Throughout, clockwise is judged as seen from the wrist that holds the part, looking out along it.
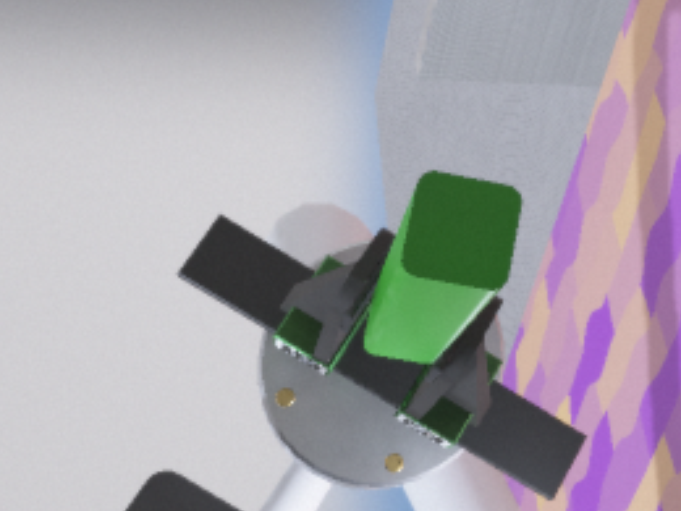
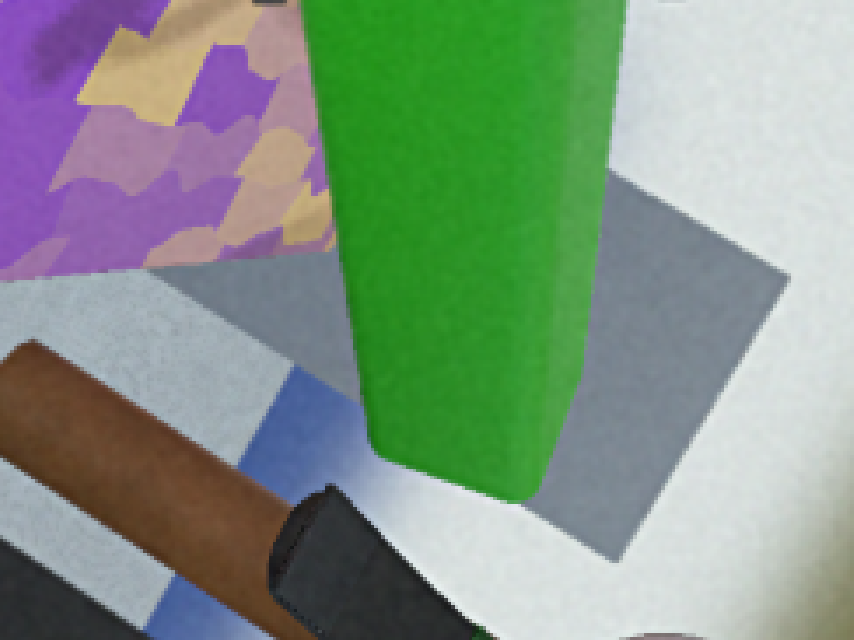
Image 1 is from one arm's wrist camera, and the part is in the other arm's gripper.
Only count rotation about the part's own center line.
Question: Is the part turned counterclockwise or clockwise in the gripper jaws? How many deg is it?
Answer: 21° clockwise
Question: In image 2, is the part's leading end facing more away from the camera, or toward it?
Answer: away
